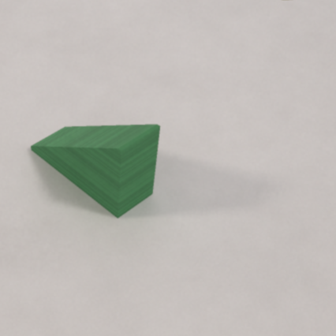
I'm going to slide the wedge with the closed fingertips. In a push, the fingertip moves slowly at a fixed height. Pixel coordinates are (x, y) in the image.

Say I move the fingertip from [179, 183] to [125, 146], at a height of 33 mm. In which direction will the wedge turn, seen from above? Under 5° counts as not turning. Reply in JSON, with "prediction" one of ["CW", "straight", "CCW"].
{"prediction": "straight"}
